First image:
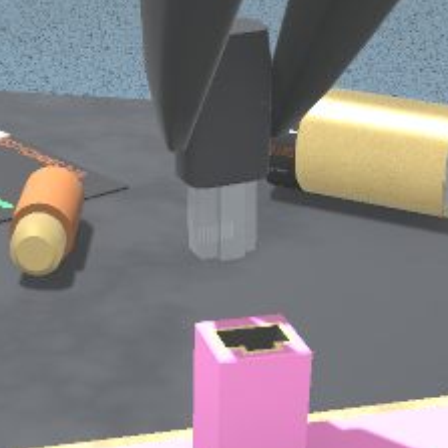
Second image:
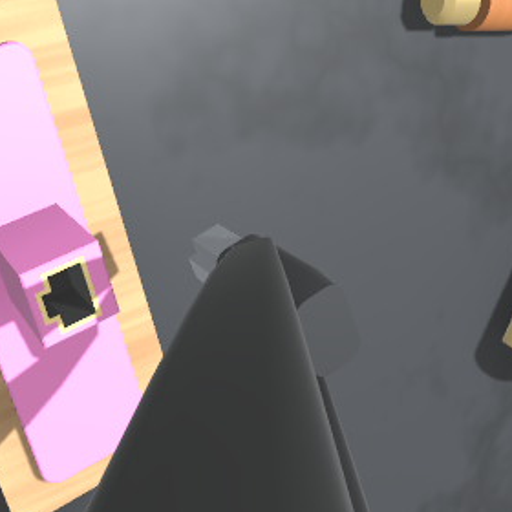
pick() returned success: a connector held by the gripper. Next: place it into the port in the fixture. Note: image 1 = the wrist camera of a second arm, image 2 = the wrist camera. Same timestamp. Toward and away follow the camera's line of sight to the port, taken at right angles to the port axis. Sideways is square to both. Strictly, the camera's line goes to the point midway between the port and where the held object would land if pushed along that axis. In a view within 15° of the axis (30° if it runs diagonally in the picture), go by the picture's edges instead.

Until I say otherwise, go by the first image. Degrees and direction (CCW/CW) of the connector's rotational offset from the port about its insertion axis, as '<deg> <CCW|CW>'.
6.8 CCW
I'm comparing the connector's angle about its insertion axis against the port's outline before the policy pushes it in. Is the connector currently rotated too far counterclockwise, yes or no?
Yes.
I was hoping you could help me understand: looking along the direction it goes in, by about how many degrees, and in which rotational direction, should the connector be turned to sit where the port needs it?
6.8° clockwise
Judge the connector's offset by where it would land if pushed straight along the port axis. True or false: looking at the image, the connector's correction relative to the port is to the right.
True
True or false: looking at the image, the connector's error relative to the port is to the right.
False
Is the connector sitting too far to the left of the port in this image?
Yes
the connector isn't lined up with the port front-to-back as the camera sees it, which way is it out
back, away from the camera
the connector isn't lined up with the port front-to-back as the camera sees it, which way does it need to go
forward, toward the camera
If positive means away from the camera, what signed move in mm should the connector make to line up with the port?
-29 mm
